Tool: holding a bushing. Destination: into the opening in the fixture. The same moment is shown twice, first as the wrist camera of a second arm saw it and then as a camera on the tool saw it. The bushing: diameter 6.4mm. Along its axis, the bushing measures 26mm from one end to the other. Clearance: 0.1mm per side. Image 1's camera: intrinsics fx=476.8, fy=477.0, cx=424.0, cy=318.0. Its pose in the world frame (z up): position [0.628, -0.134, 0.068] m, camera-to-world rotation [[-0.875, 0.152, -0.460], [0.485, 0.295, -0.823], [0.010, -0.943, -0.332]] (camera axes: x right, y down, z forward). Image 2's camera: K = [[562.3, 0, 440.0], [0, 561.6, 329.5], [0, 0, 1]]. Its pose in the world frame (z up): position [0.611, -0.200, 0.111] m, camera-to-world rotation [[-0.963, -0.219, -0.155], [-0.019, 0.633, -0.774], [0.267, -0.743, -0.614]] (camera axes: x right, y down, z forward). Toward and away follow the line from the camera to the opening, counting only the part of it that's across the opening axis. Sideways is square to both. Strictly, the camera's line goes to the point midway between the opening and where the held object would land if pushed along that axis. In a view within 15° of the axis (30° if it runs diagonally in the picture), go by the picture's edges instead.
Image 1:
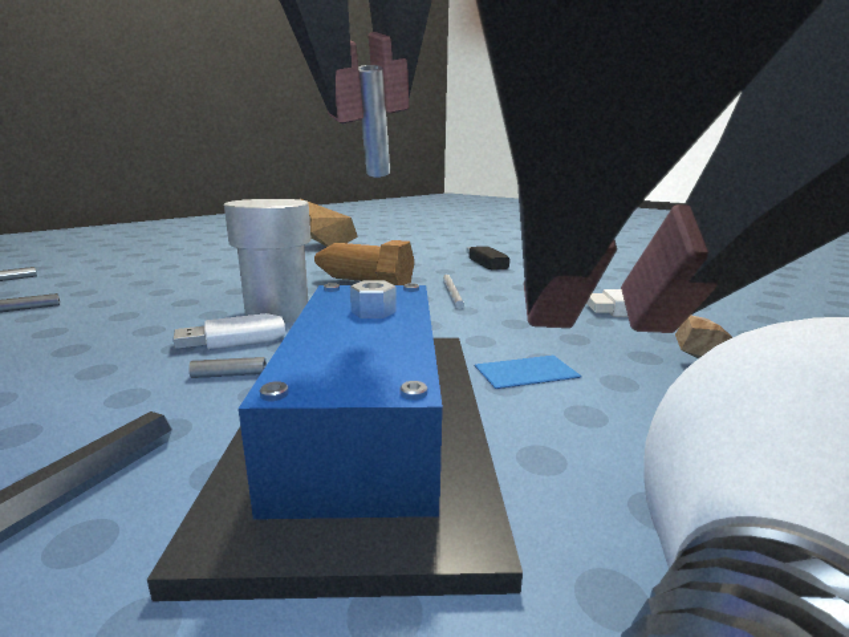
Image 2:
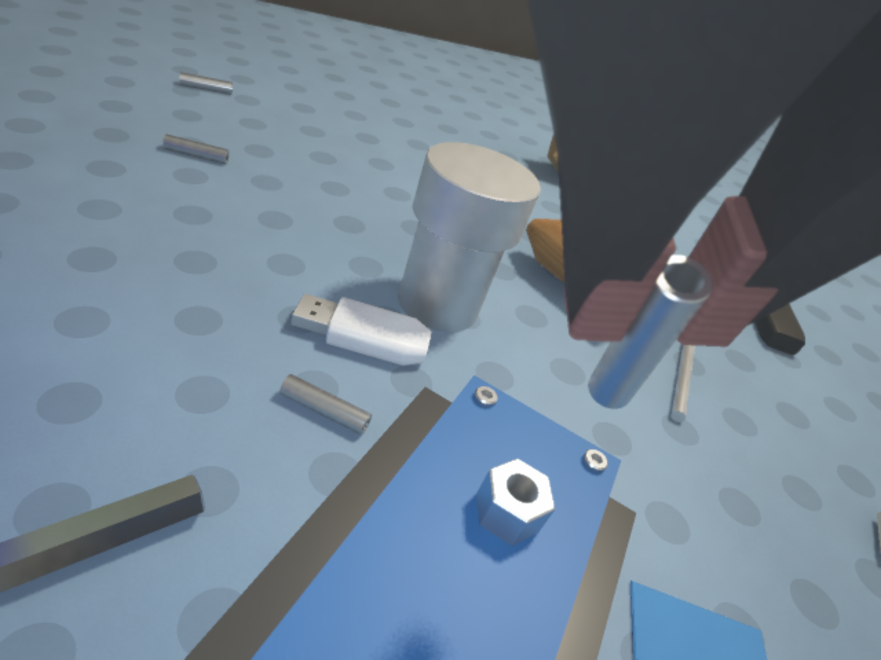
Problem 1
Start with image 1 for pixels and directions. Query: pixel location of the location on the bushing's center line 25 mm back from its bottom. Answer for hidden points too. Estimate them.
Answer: [369, 70]
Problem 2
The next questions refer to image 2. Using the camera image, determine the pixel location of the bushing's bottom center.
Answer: [610, 388]
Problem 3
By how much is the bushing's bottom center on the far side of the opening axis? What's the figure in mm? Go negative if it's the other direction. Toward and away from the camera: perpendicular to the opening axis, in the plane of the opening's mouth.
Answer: -4.4
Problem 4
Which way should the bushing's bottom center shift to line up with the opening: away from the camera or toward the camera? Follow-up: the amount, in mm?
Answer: away, 4.4 mm
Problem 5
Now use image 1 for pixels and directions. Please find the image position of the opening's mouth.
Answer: [372, 285]
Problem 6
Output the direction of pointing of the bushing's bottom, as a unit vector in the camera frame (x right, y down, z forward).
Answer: [0.02, 0.76, 0.65]
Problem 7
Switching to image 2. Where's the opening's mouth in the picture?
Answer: [522, 488]
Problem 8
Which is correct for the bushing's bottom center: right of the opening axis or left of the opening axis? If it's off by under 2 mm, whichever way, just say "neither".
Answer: right
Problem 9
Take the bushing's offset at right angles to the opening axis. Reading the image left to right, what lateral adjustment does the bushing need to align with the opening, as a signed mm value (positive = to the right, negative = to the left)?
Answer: -3.0 mm
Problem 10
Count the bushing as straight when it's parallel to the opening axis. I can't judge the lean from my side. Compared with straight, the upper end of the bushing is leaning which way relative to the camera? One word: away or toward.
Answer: toward
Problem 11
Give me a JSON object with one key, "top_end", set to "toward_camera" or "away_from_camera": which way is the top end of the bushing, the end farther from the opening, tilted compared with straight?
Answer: {"top_end": "toward_camera"}
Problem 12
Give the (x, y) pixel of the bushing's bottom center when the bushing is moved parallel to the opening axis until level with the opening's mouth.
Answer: [526, 513]
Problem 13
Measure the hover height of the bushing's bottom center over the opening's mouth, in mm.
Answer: 33.0 mm
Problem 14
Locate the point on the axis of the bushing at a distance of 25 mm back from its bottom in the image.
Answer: [681, 280]
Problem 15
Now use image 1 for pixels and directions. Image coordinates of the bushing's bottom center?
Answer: [378, 172]
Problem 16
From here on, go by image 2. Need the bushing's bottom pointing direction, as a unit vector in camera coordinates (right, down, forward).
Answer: [-0.05, 0.54, 0.84]
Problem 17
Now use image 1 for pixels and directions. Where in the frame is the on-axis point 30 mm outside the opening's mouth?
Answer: [370, 182]
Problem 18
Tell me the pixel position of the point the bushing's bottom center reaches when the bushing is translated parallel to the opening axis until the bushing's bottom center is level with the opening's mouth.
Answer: [380, 289]
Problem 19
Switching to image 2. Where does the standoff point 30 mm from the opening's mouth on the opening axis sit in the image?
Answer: [592, 376]
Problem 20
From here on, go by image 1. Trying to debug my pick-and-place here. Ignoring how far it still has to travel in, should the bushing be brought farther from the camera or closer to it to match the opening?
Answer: Farther
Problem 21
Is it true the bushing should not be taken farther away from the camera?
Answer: No
